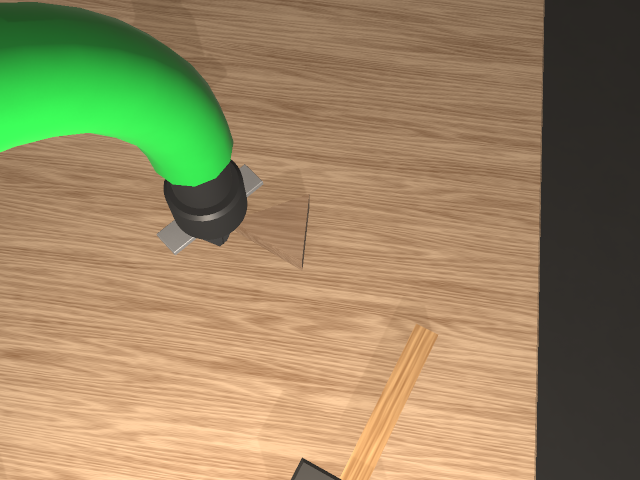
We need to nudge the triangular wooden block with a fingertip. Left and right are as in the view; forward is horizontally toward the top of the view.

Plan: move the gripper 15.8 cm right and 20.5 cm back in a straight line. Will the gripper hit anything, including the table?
No.
